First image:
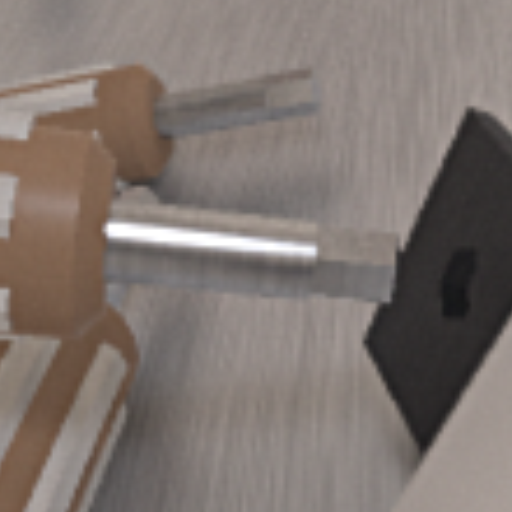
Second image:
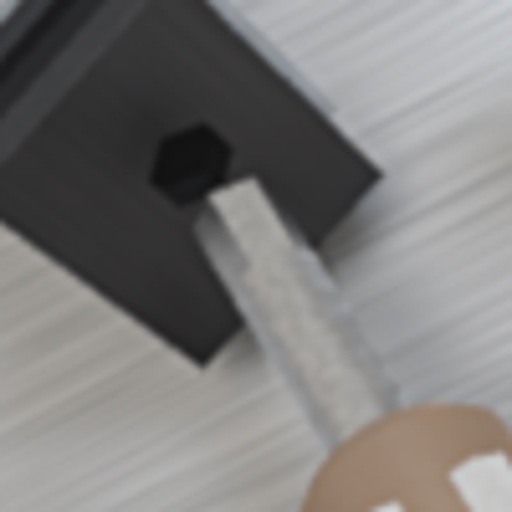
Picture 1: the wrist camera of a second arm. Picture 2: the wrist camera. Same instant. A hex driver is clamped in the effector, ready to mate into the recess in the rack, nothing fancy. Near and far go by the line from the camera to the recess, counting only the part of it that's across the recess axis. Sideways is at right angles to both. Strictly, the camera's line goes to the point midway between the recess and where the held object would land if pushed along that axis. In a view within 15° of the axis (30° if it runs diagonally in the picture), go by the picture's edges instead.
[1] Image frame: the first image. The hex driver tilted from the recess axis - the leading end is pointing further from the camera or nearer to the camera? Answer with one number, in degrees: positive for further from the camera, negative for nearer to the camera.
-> -14.9
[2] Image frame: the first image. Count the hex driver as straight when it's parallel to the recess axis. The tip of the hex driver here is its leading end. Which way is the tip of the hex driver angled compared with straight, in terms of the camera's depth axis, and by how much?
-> Toward the camera, 14.9°
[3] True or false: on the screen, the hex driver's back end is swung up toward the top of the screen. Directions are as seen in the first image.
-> False
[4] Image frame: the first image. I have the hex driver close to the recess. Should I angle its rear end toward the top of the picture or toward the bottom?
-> Top
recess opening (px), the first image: (459, 283)
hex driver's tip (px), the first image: (393, 268)
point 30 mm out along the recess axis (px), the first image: (233, 231)
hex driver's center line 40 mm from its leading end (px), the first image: (57, 233)
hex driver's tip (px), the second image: (232, 209)
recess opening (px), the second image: (191, 165)
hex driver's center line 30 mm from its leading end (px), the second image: (369, 431)
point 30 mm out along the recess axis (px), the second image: (326, 316)
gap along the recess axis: 9.5 mm
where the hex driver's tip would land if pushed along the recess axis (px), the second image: (192, 163)
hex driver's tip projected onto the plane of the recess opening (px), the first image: (460, 283)
